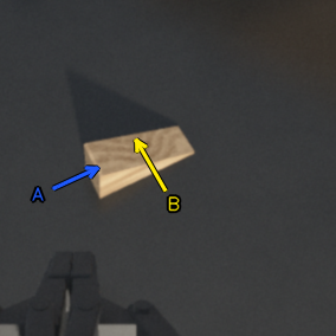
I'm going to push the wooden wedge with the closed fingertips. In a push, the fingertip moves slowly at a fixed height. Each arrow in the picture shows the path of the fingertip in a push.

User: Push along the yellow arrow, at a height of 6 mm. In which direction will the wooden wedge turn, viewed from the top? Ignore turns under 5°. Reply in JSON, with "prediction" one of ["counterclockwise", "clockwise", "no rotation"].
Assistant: {"prediction": "counterclockwise"}
